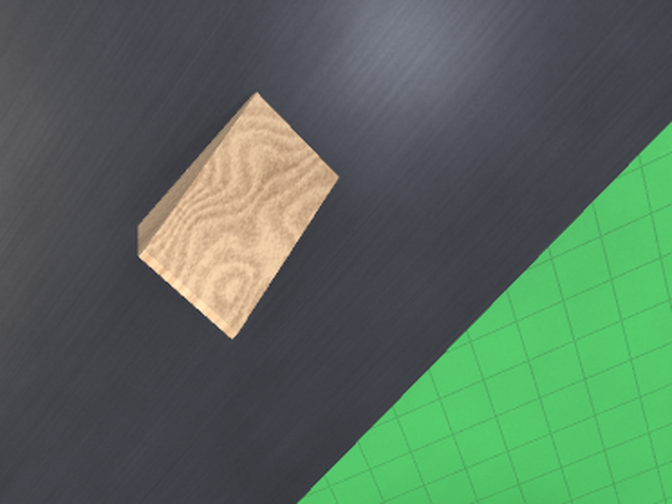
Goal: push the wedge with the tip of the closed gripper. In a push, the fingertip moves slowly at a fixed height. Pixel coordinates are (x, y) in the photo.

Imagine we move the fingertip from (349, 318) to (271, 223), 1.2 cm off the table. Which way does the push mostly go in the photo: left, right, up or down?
up

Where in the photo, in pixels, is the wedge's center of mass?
(224, 227)

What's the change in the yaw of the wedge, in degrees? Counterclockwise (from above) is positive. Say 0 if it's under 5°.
27
